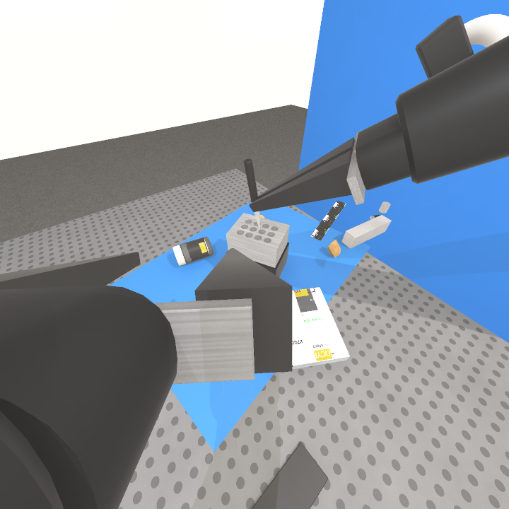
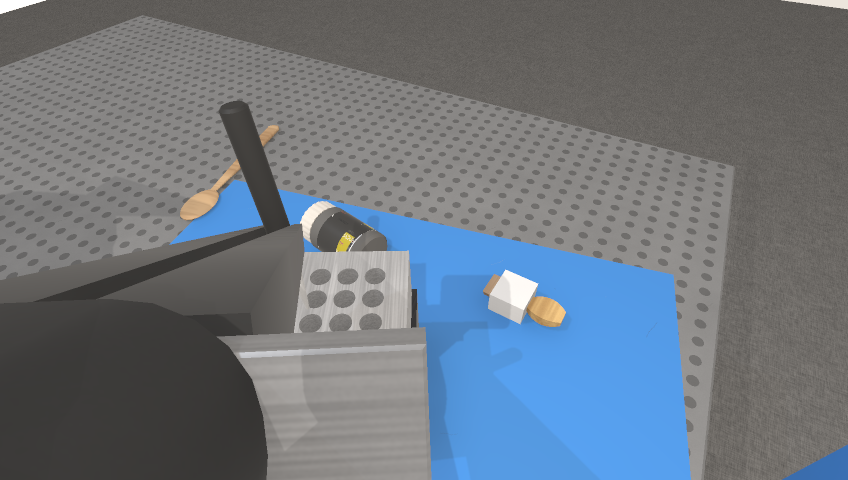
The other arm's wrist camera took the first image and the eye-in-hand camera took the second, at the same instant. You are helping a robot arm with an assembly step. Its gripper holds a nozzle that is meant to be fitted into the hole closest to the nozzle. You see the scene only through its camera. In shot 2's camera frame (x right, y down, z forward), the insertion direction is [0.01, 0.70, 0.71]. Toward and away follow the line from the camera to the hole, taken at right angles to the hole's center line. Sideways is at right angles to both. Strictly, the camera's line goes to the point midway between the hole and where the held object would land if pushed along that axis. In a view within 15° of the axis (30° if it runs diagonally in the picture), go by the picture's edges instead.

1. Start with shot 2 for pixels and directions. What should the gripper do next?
Swing the nozzle's tail end 8 degrees to the near side, pivoting on its tip. Shift the nozzle 1.2 mm left and 2.2 mm to the far side. Then guide it straight in.
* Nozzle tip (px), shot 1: [259, 229]
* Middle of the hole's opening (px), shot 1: [258, 237]
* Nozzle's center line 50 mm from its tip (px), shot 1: [254, 197]
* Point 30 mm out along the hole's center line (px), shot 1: [258, 220]
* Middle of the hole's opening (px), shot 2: [310, 323]
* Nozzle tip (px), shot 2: [307, 308]
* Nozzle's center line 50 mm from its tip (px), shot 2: [274, 219]
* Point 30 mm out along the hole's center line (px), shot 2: [296, 285]
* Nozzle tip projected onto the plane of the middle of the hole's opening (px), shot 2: [314, 326]
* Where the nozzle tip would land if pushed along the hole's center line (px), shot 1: [259, 237]

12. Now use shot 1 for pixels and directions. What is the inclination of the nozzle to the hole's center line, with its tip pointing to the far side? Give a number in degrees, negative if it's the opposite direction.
1
